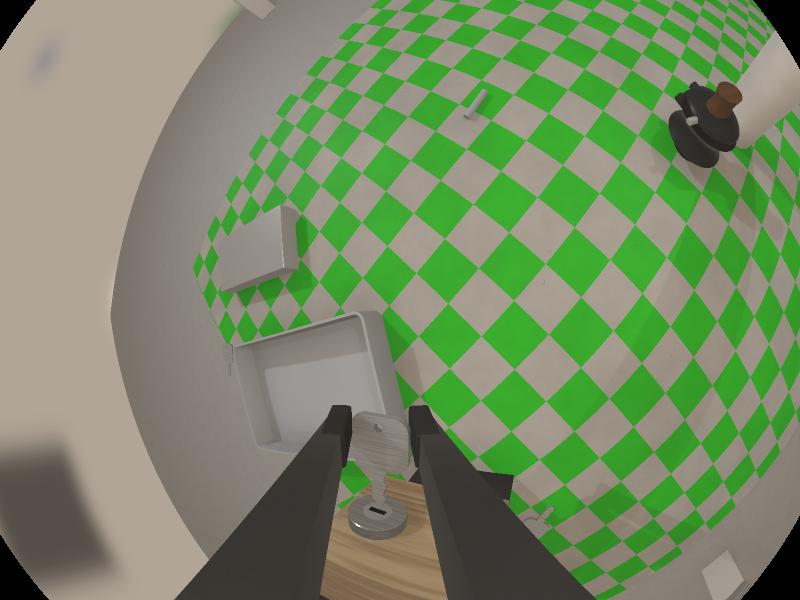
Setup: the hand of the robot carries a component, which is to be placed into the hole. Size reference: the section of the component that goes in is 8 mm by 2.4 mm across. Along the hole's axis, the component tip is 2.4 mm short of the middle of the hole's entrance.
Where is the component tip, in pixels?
x=381, y=502
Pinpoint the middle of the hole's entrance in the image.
x=377, y=510
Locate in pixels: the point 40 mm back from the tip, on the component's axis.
x=379, y=434
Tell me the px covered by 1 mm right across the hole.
2.1
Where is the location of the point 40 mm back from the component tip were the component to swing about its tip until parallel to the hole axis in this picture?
x=381, y=434
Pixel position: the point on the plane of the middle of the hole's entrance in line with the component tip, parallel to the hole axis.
x=381, y=506
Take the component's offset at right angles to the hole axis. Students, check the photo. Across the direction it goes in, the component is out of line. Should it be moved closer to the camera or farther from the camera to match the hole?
Closer
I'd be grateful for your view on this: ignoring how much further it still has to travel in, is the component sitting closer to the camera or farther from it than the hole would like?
farther
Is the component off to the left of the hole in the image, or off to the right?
It's off to the right.
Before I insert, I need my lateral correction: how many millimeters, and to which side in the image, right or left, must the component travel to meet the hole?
2 mm, left
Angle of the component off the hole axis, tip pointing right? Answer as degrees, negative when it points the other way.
1
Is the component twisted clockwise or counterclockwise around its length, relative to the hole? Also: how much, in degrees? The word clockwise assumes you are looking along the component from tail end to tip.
Counterclockwise, 2°
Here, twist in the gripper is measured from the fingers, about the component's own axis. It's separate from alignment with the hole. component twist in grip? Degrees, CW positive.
+27°
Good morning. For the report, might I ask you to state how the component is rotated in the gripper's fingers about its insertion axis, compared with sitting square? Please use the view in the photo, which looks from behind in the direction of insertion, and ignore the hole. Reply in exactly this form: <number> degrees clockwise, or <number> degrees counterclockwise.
27 degrees clockwise
